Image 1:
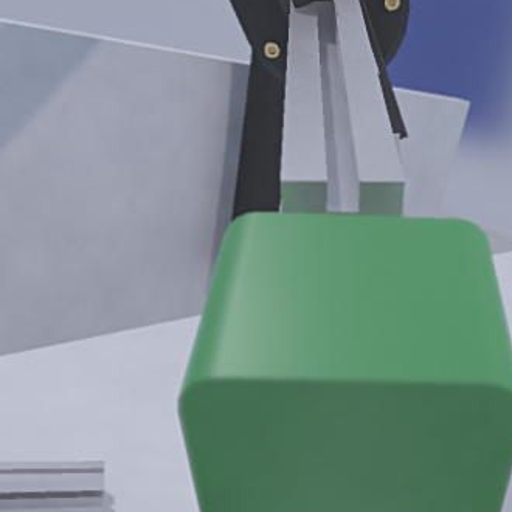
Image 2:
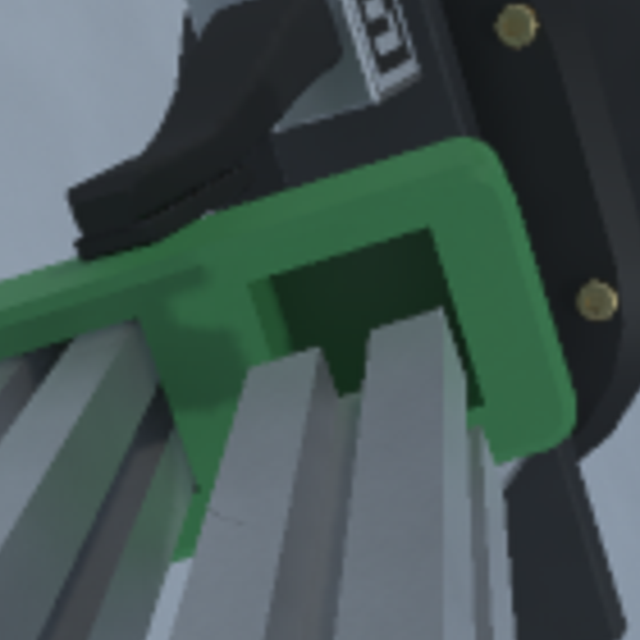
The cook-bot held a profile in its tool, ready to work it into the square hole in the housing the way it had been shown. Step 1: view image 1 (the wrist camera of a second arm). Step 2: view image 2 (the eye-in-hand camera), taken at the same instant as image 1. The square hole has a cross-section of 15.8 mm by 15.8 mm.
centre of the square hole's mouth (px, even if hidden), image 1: (363, 331)
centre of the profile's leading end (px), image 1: (342, 234)
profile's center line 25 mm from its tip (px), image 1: (334, 152)
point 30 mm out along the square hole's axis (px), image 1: (365, 189)
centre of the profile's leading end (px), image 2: (377, 430)
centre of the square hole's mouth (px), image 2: (367, 344)
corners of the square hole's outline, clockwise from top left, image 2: (246, 283), (430, 225), (485, 405), (306, 460)
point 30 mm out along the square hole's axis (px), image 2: (364, 432)
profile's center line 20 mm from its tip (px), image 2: (368, 529)
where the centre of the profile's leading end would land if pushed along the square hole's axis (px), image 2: (377, 377)
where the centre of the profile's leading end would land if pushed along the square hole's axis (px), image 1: (336, 330)

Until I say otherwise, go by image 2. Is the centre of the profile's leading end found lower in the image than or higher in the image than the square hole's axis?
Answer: lower

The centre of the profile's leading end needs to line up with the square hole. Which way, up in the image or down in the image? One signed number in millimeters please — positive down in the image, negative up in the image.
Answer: -2.8

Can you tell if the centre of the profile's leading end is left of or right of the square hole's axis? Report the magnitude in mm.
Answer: 0.8 mm right

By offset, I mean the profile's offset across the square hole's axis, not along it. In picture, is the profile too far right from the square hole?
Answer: Yes

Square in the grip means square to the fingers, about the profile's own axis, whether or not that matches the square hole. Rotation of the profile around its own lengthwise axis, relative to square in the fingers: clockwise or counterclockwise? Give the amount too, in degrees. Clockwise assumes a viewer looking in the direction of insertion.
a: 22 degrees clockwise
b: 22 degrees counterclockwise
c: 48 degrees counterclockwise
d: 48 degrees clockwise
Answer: b

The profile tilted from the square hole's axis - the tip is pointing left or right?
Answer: right

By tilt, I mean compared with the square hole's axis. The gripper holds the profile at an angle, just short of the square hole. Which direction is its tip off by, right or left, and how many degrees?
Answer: Right, 2 degrees
